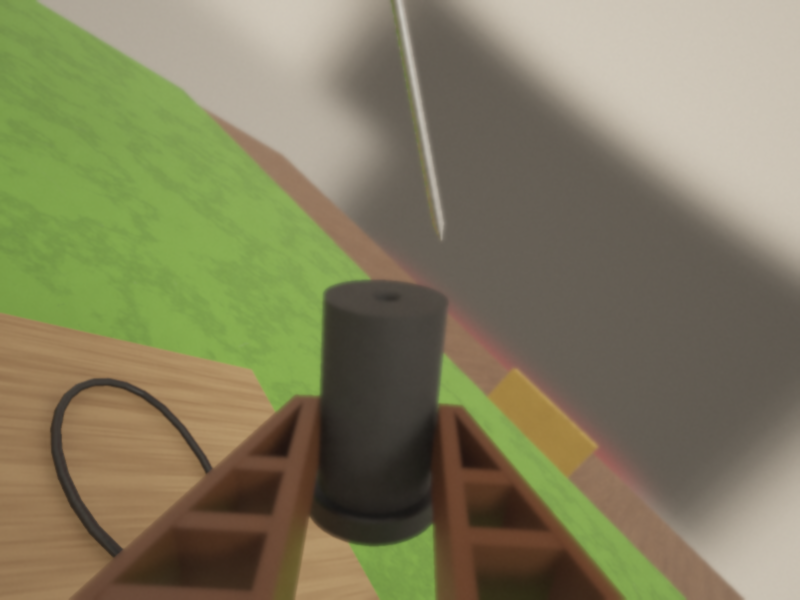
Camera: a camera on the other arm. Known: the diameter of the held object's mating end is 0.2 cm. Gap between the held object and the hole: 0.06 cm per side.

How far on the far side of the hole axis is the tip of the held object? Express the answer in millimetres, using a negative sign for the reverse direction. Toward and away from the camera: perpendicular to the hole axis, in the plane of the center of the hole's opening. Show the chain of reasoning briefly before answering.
Tip at [441, 240], hole at [386, 296]
Gap along the axis ≈ 1.9 mm
Pushed straight in, it lands at [440, 252]
Its miss has a component of 47.2 px further from the camera
Scale that way ≈ 1.67 px/mm
Offset = 47.2 / 1.67 = 28.3 mm
Answer: +28.3
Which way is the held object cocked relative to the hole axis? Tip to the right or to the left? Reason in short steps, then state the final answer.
Tip at [441, 240]
30 mm back along its center line: [406, 52]
If it were straight, that would be at [459, 48]
The difference has a component of 52.6 px to the left
At about 6.5 px/mm, that's 52.6 / 6.5 = 8.1 mm
Its tail end leans asin(8.1 / 30) = 16° that way, so its tip points to the right
Answer: right
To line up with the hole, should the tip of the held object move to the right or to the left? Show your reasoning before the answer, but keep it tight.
Tip at [441, 240], hole at [386, 296]
Gap along the axis ≈ 1.9 mm
Pushed straight in, it lands at [440, 252]
Its miss has a component of 48.8 px to the right
Scale that way ≈ 6.83 px/mm
Offset = 48.8 / 6.83 = 7.1 mm
Answer: left
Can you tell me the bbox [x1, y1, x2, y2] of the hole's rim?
[373, 292, 398, 300]
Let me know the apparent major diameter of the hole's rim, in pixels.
26
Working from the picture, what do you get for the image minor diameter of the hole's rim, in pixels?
8
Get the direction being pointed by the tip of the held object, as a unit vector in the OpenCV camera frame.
[0.20, 0.94, 0.28]
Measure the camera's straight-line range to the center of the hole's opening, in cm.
6.8 cm
